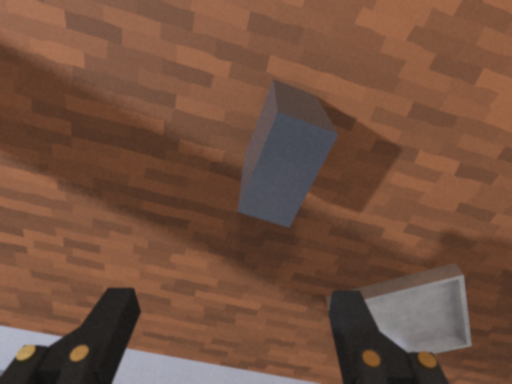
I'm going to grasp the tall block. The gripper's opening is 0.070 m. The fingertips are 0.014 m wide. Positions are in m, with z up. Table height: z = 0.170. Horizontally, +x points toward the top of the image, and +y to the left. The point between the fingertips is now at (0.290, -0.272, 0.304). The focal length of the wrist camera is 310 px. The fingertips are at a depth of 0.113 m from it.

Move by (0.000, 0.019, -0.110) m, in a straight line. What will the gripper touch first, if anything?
The tall block

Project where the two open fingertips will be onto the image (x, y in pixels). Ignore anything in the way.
(167, 167) and (271, 167)

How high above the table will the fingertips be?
0.024 m

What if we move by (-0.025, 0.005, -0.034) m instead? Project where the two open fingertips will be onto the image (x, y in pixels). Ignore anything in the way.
(161, 278) and (301, 280)

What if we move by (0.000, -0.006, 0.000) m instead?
(153, 300) and (345, 303)

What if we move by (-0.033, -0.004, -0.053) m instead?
(188, 264) and (312, 265)

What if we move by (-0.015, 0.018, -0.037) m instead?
(133, 259) and (275, 260)
